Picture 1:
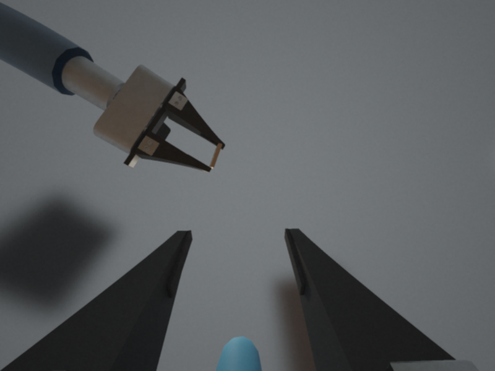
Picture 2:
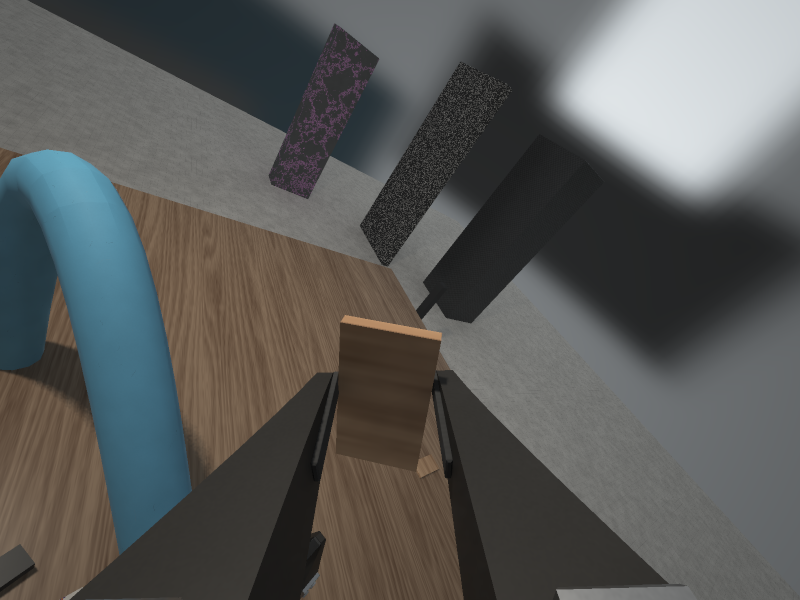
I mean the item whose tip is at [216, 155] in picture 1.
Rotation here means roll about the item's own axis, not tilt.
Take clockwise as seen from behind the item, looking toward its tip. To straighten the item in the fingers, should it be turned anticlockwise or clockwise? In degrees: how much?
Anticlockwise, 11°

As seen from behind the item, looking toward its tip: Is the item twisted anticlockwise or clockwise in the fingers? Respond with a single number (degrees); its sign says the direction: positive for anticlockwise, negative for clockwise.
-11

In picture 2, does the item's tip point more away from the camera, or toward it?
Away
